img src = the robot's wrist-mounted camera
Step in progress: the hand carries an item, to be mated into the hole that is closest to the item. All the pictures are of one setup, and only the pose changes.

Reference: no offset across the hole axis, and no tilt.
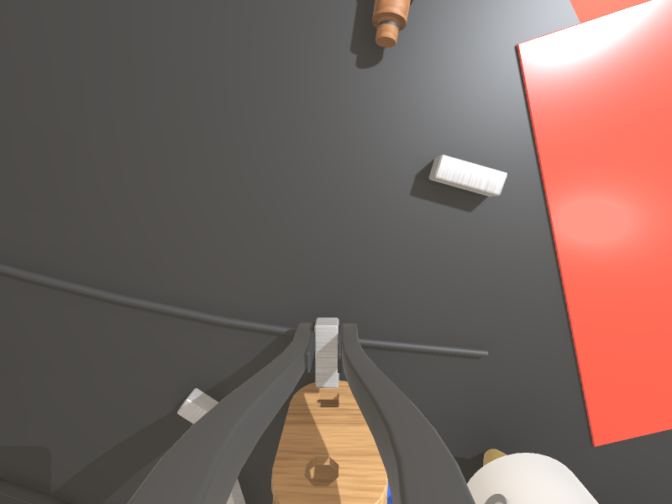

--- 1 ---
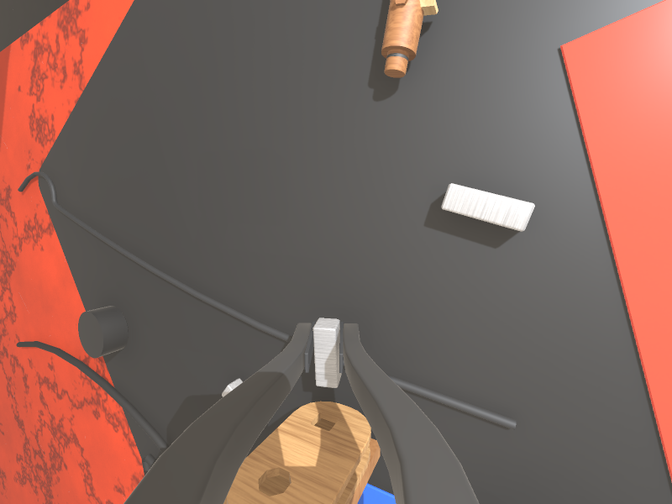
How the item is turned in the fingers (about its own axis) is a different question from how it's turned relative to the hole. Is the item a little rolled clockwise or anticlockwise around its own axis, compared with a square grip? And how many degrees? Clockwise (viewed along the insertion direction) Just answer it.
10° clockwise

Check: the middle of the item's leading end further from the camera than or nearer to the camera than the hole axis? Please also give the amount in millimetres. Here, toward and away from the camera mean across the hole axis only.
1 mm nearer

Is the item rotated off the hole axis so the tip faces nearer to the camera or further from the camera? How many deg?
7° further

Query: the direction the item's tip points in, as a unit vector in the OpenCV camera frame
[0.03, 0.97, 0.24]

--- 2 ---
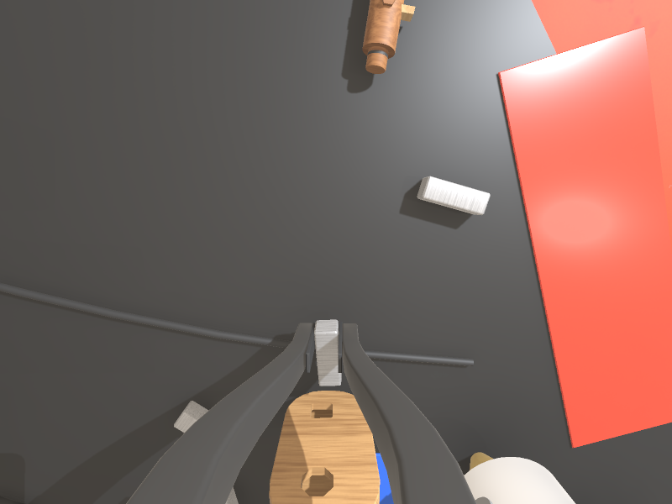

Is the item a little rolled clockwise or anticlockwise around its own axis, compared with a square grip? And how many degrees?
0°

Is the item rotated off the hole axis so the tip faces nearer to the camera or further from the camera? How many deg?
10° further

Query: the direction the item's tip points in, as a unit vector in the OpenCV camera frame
[0.06, 0.94, 0.34]
